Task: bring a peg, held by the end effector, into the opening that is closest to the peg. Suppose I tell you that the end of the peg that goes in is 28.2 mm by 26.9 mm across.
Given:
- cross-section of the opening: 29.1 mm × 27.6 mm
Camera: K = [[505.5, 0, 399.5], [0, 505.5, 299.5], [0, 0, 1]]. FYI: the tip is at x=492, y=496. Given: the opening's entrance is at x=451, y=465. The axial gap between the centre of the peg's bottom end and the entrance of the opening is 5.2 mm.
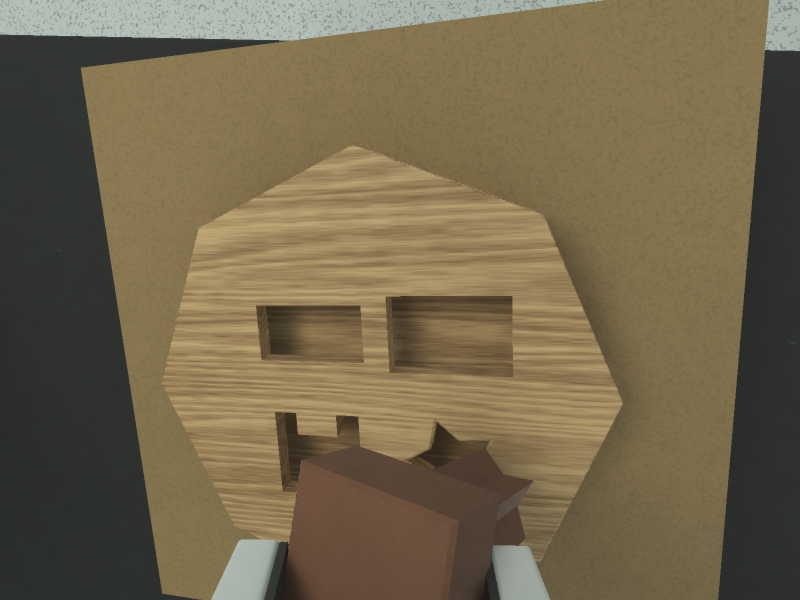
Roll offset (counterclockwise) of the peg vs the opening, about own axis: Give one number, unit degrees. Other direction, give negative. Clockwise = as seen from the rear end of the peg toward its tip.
-6
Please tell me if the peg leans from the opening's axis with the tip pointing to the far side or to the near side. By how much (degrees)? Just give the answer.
13 deg to the far side
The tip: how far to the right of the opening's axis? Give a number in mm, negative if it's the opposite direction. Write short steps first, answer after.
Tip at x=492, y=496, opening at x=451, y=465
Gap along the axis ≈ 5.2 mm
Pushed straight in, it lands at x=493, y=487
Its miss has a component of 44.4 px right
Scale that way ≈ 3.15 px/mm
Offset = 44.4 / 3.15 = 14.1 mm
So: 14.1
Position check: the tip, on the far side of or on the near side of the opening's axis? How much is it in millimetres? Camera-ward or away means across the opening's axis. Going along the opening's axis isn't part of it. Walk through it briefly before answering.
Tip at x=492, y=496, opening at x=451, y=465
Gap along the axis ≈ 5.2 mm
Pushed straight in, it lands at x=493, y=487
Its miss has a component of 12.4 px to the far side
Scale that way ≈ 2.78 px/mm
Offset = 12.4 / 2.78 = 4.5 mm
So: 4.5 mm to the far side
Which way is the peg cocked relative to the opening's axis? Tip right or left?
Right
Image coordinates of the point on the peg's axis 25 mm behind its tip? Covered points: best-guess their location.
x=457, y=519
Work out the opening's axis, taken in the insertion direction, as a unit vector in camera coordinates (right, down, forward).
[0.23, -0.20, 0.95]
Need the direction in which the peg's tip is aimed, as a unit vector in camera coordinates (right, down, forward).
[0.53, 0.09, 0.85]
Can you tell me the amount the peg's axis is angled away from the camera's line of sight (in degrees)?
26
